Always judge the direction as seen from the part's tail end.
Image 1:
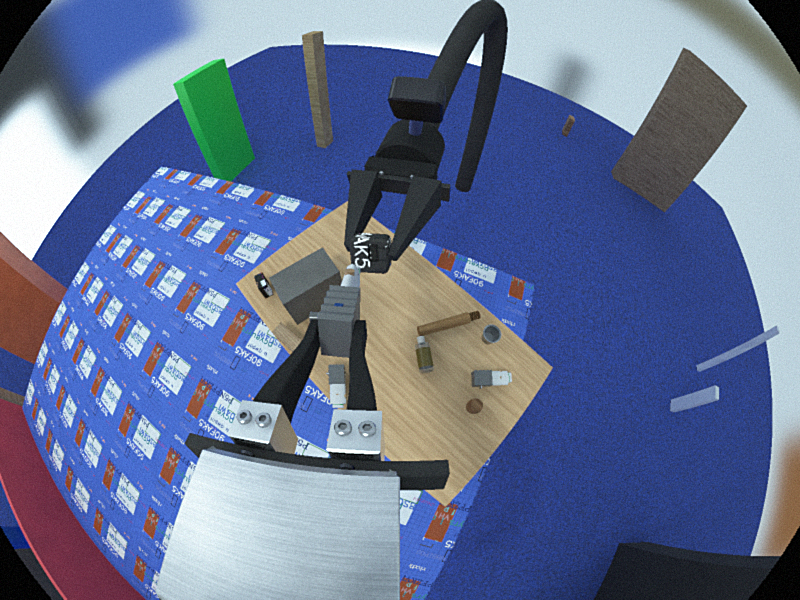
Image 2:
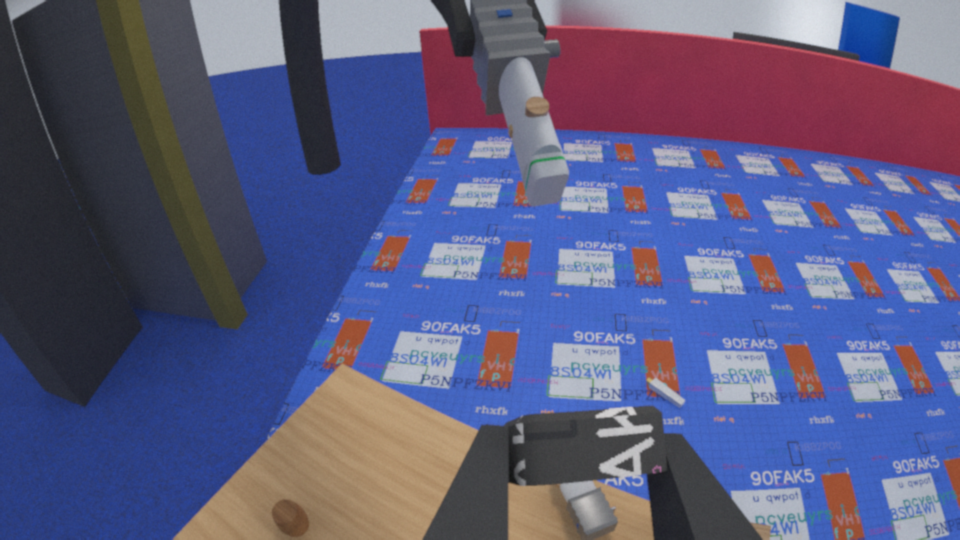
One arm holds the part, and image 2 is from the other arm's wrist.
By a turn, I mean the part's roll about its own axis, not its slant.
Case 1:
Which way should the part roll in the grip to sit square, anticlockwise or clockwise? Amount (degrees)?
6 degrees anticlockwise
